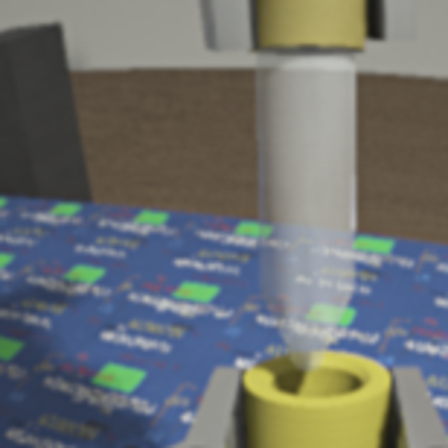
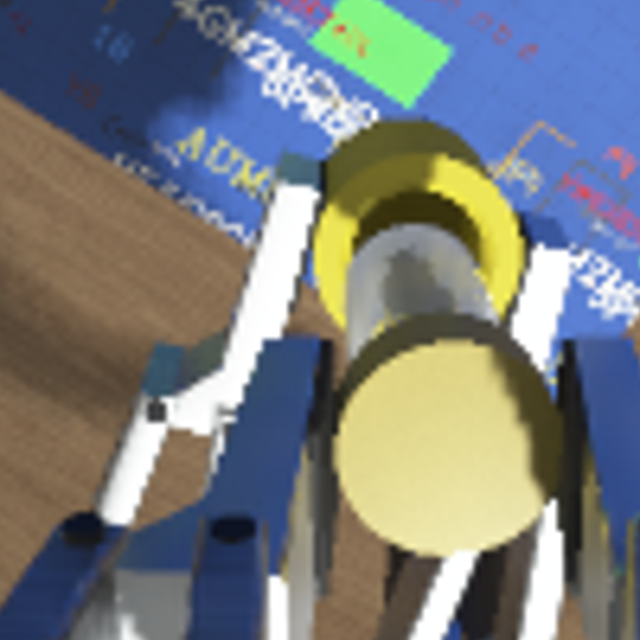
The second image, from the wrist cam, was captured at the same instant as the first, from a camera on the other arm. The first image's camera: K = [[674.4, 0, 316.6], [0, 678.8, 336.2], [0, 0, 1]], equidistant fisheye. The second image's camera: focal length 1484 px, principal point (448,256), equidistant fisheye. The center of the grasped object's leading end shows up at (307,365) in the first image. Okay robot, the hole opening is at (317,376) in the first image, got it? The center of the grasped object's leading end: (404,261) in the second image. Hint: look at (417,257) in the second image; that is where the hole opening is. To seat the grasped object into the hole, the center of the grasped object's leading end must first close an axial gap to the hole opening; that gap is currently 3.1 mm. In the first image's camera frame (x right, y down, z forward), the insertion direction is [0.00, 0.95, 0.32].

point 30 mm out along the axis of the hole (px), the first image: (317,266)
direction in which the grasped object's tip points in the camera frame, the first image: [0.00, 0.95, 0.32]
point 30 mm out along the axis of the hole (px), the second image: (430,302)
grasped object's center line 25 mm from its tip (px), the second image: (414,298)
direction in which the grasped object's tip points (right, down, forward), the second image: [-0.09, -0.25, 0.96]
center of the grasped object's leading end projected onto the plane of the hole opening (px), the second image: (403,256)
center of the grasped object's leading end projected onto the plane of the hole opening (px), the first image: (307,376)
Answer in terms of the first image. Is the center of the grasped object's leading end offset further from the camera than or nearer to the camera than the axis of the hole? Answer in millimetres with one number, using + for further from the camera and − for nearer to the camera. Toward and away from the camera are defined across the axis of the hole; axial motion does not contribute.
0
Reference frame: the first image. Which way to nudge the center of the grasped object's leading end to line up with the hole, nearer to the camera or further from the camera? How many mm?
0 mm
